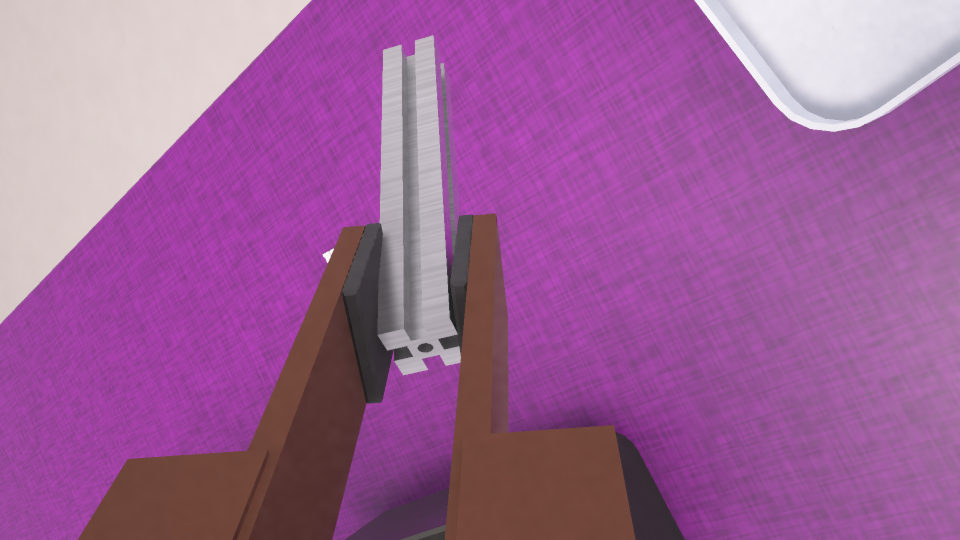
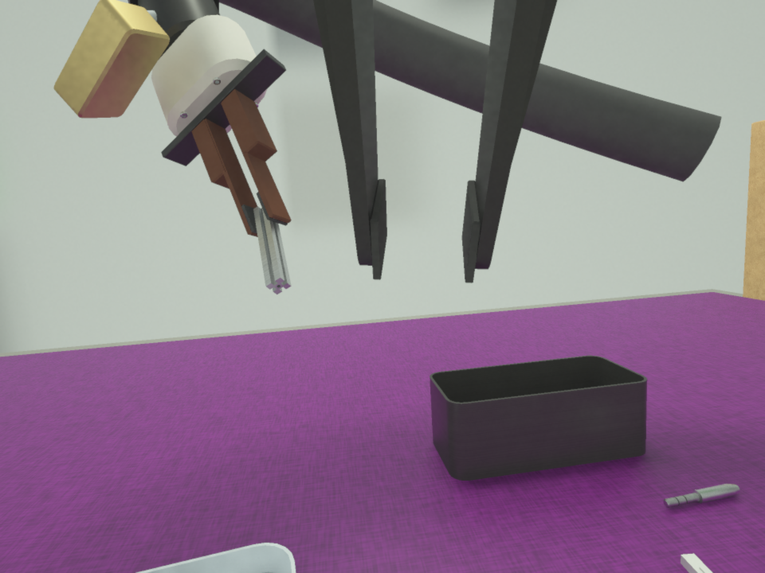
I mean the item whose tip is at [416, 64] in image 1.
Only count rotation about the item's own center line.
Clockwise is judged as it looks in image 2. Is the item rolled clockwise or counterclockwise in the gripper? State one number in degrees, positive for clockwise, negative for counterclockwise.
9

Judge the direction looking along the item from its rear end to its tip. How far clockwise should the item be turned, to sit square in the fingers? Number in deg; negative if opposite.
9

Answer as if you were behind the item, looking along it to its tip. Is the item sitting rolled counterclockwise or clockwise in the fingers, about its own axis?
Counterclockwise

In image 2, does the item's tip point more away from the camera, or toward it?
Toward
